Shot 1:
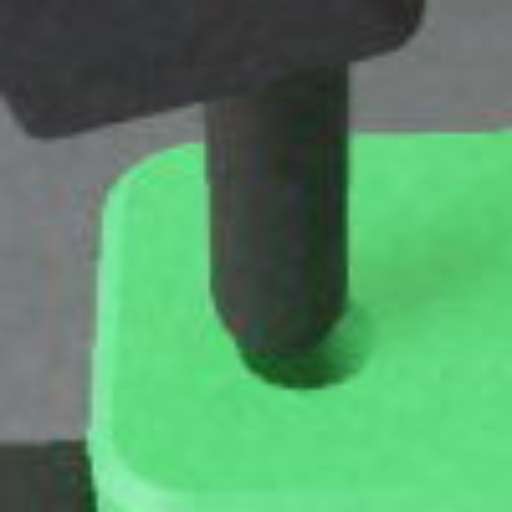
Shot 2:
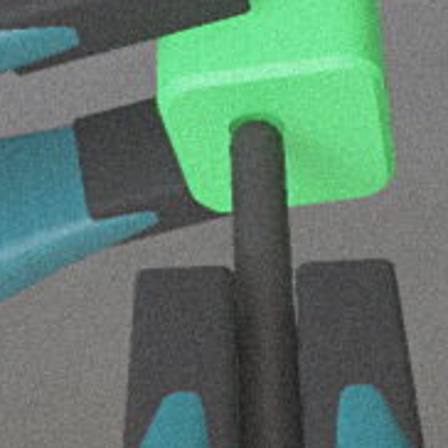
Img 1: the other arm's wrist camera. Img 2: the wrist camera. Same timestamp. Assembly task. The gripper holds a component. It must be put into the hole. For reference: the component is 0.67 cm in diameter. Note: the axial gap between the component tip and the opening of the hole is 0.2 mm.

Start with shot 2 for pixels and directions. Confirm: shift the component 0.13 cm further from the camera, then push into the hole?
Not yet. Swing the component's rear end 2.3° nearer to the camera, pivoting on its tip. Then make that move, and slide it straight in.
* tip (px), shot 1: (280, 336)
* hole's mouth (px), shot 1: (306, 339)
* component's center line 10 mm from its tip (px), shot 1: (277, 186)
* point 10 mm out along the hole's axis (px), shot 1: (296, 190)
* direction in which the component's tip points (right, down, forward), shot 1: [-0.02, 0.66, 0.75]
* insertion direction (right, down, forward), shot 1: [0.03, 0.66, 0.75]
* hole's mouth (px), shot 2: (256, 129)
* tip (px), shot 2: (255, 123)
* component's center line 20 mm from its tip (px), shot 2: (263, 268)
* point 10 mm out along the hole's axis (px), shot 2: (259, 197)
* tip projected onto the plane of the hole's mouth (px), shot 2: (255, 122)
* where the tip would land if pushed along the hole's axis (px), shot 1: (280, 338)
